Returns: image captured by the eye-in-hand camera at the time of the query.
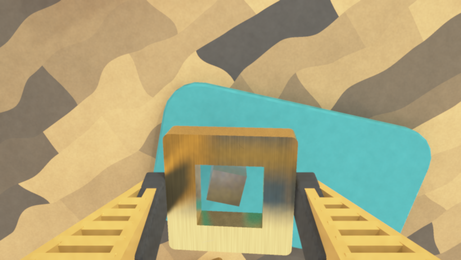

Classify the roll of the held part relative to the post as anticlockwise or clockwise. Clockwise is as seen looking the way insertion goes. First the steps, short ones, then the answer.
Across its leading end, its midline runs from (173, 181) to (291, 186)
Matched to the post, that would run from (173, 170) to (289, 198)
So it's rolled about 13° anticlockwise
So: anticlockwise

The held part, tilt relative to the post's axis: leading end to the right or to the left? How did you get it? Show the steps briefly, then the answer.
Leading end at (231, 184)
10 mm back along its center line: (228, 203)
If it were straight, that would be at (231, 203)
The difference has a component of 3.3 px to the left
At about 4.29 px/mm, that's 3.3 / 4.29 = 0.8 mm
Its back end leans asin(0.8 / 10) = 5° that way, so its leading end points to the right
So: right

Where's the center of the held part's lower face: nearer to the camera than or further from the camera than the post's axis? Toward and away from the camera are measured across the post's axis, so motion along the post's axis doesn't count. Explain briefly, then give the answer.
Leading end at (231, 184), post at (226, 188)
Gap along the axis ≈ 3.9 mm
Pushed straight on, it lands at (231, 177)
Its miss has a component of 11.0 px nearer to the camera
Scale that way ≈ 3.32 px/mm
Offset = 11.0 / 3.32 = 3.3 mm
So: nearer
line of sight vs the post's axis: 27°
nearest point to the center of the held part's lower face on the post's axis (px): (226, 195)
